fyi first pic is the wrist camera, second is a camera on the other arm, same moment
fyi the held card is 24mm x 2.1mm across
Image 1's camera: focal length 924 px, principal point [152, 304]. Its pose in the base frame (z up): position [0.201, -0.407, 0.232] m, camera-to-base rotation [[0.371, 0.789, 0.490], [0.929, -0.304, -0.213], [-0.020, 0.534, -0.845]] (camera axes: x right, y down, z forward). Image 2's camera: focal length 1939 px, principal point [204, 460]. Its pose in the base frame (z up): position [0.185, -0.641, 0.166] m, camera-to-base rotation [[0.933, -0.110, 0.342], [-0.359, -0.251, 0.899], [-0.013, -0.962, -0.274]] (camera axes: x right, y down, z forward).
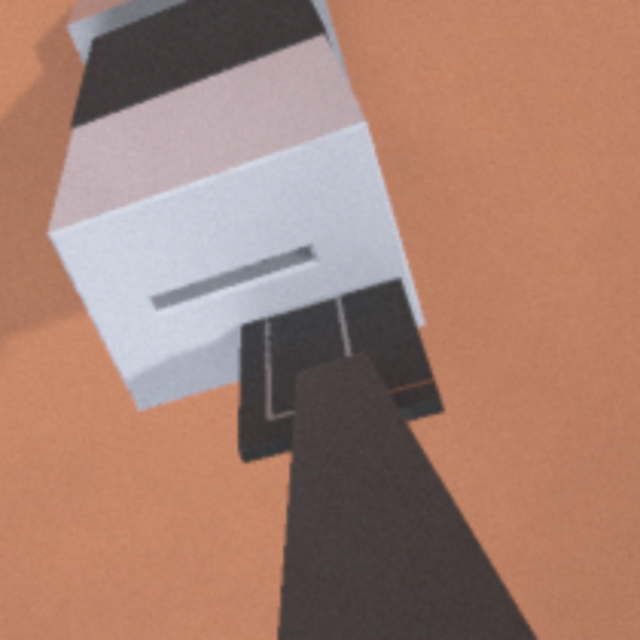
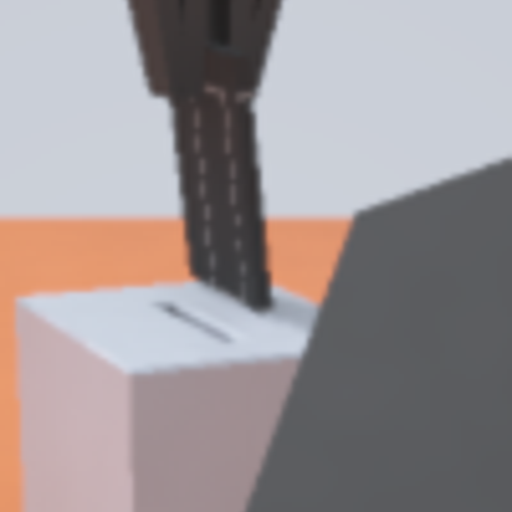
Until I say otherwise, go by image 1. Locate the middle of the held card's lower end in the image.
[321, 306]

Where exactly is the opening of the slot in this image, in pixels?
[230, 281]

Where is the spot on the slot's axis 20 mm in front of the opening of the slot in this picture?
[239, 362]

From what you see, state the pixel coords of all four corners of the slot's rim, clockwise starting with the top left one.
[149, 300], [309, 248], [314, 262], [155, 313]

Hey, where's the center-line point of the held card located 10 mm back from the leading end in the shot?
[325, 340]

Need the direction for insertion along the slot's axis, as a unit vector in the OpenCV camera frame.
[0.02, -0.53, 0.85]

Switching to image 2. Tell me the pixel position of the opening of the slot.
[199, 320]

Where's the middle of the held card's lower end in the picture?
[230, 293]

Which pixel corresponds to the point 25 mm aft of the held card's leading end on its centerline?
[209, 100]

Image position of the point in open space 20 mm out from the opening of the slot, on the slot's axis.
[197, 155]

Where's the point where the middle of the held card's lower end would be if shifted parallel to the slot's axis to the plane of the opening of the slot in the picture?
[230, 299]

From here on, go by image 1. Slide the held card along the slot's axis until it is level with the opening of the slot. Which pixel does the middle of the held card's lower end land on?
[320, 304]

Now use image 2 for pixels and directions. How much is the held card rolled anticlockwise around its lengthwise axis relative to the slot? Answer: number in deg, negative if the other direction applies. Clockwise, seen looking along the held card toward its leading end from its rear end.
0

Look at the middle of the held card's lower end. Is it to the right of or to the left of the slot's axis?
Right

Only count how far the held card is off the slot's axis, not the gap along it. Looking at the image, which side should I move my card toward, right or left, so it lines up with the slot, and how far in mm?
Left, 4 mm

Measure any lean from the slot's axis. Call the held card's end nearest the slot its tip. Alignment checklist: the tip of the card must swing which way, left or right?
left

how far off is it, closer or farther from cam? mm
farther, 13 mm

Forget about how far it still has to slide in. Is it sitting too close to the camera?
No

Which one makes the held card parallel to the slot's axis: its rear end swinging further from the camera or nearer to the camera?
Further

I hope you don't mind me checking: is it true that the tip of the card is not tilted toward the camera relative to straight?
Yes

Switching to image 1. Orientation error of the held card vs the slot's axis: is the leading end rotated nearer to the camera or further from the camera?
Further

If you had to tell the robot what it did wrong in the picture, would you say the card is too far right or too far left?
I'd say it's too far right.
